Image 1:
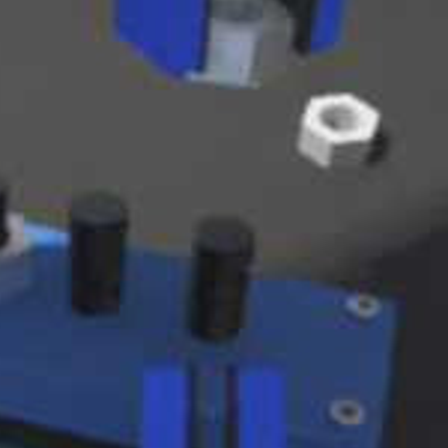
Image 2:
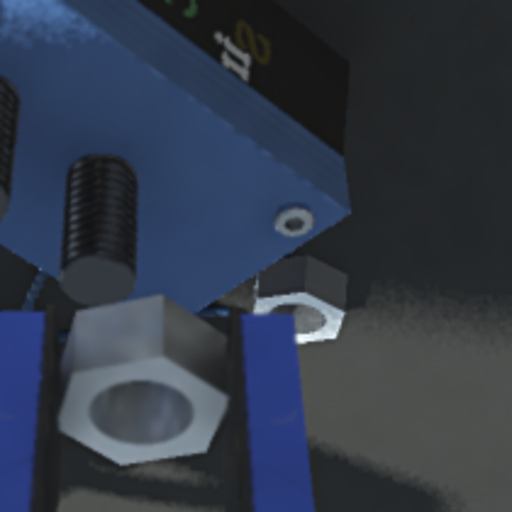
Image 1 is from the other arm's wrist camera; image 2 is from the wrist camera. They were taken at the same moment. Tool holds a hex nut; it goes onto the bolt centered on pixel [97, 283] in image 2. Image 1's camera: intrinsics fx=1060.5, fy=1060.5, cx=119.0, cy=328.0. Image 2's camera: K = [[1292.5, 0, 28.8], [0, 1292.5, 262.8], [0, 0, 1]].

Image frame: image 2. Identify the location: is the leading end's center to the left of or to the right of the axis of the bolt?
right
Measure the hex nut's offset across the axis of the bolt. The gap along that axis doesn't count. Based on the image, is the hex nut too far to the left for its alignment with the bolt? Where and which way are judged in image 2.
No
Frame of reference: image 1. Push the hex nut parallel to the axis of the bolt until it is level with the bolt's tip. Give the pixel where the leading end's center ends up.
(211,182)
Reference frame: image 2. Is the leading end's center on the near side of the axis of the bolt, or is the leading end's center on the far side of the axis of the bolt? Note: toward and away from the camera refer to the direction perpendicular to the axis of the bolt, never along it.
near side
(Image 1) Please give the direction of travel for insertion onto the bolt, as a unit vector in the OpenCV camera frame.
[-0.06, 0.77, 0.64]
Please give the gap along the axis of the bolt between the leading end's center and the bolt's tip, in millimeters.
21 mm
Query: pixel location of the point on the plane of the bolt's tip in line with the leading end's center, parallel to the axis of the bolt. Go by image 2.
(143,208)
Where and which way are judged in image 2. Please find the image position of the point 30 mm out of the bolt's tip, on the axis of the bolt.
(88,488)
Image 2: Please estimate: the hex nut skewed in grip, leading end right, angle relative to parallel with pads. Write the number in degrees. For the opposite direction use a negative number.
0
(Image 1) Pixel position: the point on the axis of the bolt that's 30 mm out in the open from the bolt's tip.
(251,51)
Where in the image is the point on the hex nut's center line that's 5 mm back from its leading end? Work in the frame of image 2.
(141,386)
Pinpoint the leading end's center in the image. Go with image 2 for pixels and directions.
(141,350)
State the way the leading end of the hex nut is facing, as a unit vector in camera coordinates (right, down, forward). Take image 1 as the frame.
[-0.04, 0.79, 0.61]
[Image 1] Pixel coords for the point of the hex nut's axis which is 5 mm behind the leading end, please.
(230,32)
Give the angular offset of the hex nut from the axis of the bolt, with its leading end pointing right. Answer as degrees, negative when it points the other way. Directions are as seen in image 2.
0
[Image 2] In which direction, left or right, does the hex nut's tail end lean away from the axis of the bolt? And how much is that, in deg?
0°
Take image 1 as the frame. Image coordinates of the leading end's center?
(227,63)
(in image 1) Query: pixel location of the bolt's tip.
(225,232)
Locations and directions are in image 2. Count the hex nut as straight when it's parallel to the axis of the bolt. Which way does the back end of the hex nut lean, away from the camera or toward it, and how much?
Toward the camera, 2 degrees.
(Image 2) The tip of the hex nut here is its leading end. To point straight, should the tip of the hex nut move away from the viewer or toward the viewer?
toward
